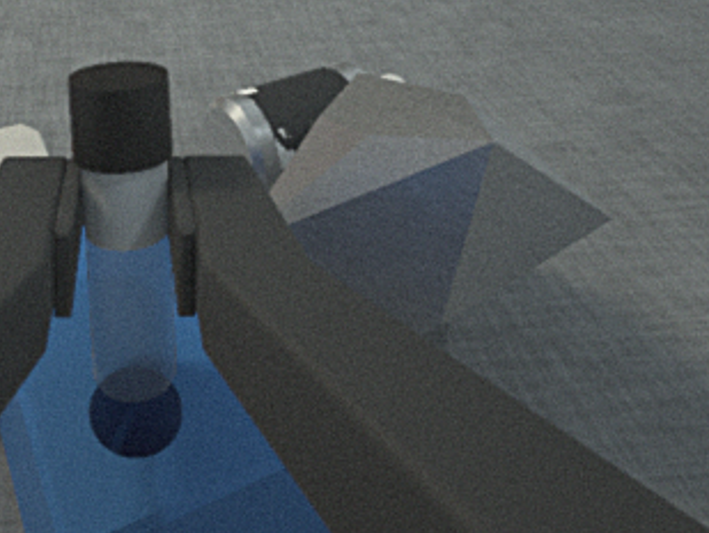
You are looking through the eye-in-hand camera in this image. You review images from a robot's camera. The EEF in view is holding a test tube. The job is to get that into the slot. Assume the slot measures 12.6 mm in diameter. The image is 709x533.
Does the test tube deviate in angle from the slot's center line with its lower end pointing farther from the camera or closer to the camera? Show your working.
If it were straight, the test tube would be seen about 39° from end-on
It's seen about 56° from end-on
Its rear end leans 56 - 39 = 17° farther from the camera, so its lower end points closer to the camera
So: closer
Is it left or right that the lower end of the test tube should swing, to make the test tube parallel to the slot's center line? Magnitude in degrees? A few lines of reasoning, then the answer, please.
Lower end at x=135, y=374
30 mm back along its center line: x=122, y=155
If it were straight, that would be at x=137, y=190
The difference has a component of 15.7 px left
At about 7.71 px/mm, that's 15.7 / 7.71 = 2.0 mm
Its rear end leans asin(2.0 / 30) = 4° that way, so its lower end points right
So: left, 4°
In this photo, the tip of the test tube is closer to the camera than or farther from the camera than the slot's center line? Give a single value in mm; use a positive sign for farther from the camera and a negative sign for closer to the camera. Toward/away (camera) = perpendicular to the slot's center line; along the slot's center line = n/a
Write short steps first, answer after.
Lower end at x=135, y=374, slot at x=135, y=409
Gap along the axis ≈ 2.6 mm
Pushed straight in, it lands at x=135, y=389
Its miss has a component of 20.8 px farther from the camera
Scale that way ≈ 7.12 px/mm
Offset = 20.8 / 7.12 = 2.9 mm
So: 2.9
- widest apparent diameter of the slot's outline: 94 px
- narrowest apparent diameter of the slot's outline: 91 px
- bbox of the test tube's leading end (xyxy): [97, 350, 173, 401]
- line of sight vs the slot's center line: 38°
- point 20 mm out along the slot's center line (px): x=137, y=290
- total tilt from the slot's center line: 17°
